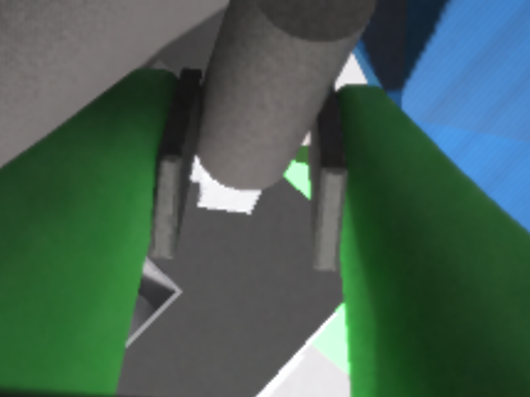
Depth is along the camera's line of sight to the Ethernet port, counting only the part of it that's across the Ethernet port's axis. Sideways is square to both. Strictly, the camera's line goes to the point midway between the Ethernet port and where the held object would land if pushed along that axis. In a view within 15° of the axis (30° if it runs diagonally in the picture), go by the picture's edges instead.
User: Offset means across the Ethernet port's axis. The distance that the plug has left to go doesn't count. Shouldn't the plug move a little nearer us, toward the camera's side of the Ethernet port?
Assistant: Yes

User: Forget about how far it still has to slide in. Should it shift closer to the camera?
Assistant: Yes

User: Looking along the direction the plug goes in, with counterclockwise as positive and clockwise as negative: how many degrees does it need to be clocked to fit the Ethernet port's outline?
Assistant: -38°

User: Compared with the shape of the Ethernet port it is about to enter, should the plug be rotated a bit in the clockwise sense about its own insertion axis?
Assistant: Yes

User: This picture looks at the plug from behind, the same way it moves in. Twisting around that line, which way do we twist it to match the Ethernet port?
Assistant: Clockwise.

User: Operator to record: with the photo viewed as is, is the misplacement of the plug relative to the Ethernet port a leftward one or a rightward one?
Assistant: Rightward

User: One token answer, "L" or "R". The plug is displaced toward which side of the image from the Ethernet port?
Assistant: R

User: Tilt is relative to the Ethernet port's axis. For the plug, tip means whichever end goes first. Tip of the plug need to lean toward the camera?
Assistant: Yes
